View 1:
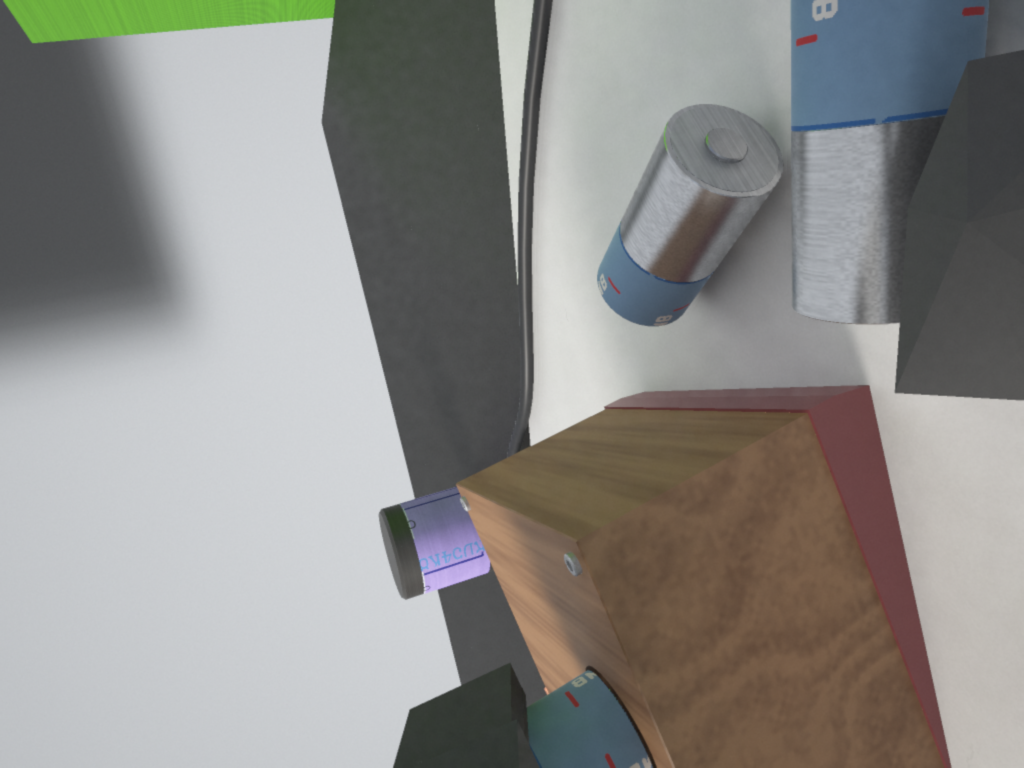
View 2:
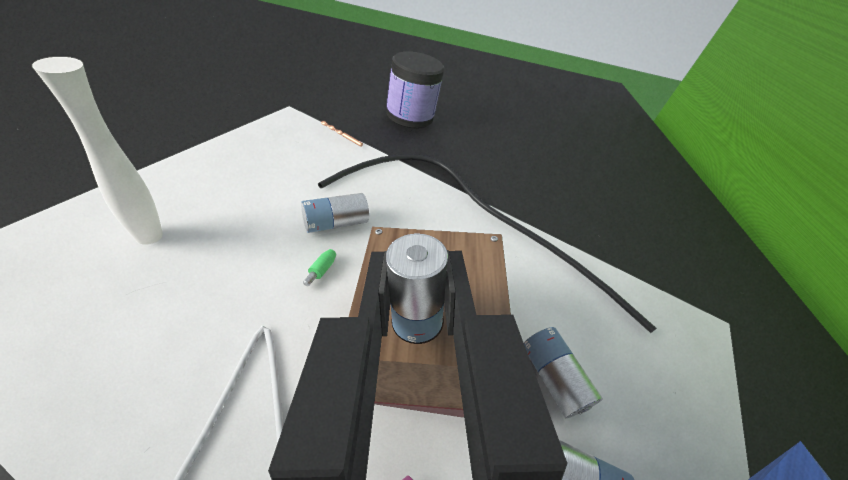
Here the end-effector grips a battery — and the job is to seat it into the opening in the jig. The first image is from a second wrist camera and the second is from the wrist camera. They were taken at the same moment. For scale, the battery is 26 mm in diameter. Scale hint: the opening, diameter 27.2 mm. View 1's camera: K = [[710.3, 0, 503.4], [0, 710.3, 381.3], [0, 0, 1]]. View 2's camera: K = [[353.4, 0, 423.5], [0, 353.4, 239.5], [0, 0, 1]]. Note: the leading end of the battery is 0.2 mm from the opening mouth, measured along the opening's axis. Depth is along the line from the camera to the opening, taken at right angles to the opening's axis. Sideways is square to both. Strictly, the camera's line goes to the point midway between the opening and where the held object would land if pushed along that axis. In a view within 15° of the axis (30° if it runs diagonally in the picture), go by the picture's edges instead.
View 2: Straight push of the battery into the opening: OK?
Yes. It's lined up and straight, so slide it straight in.
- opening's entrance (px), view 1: (621, 725)
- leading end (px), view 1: (620, 727)
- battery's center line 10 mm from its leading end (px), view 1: (580, 753)
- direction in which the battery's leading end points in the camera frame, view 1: [0.87, -0.40, 0.27]
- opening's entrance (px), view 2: (417, 320)
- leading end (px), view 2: (417, 319)
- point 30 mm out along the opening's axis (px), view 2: (417, 284)
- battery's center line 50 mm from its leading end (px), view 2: (416, 254)
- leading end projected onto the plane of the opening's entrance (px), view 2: (417, 320)
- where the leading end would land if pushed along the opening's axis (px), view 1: (621, 727)
